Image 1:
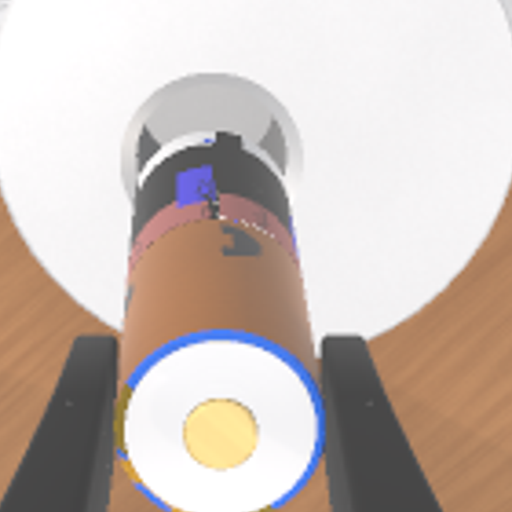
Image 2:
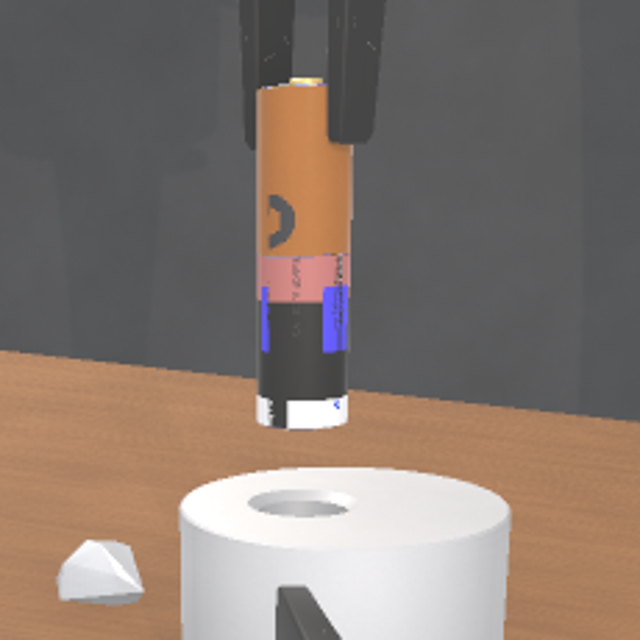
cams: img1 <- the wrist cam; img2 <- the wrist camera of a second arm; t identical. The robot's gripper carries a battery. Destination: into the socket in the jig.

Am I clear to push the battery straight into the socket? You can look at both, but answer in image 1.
Yes. It's lined up and straight, so guide it straight in.
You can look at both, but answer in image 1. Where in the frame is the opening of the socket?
[211, 162]
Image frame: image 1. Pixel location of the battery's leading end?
[211, 204]
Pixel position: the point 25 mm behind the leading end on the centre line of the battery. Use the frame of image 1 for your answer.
[214, 275]
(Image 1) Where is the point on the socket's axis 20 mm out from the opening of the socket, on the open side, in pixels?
[214, 209]
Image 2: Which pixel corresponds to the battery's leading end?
[302, 422]
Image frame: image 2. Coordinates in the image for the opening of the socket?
[303, 502]
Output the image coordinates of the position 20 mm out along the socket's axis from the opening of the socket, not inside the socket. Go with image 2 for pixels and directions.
[304, 408]
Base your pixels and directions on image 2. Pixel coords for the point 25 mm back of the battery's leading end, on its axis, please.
[303, 298]
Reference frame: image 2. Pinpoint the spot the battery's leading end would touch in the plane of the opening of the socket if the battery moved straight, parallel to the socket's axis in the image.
[301, 502]
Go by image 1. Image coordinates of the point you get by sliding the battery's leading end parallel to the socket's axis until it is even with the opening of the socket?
[209, 164]
